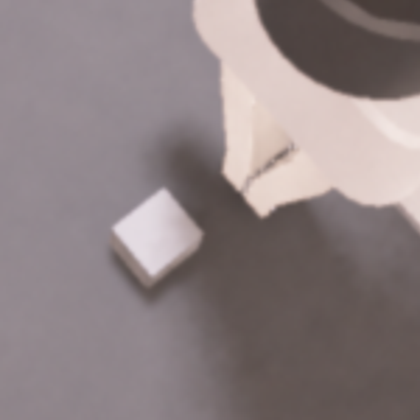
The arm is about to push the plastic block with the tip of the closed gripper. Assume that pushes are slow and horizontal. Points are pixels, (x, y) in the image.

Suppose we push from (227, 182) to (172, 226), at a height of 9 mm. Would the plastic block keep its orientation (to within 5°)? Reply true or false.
true
